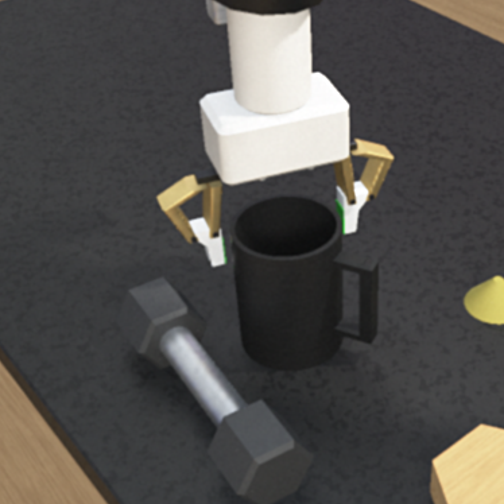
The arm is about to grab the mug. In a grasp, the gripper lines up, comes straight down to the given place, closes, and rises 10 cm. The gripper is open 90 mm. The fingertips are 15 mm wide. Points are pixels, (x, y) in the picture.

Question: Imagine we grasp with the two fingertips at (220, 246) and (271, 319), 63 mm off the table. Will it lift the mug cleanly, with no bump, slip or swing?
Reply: No
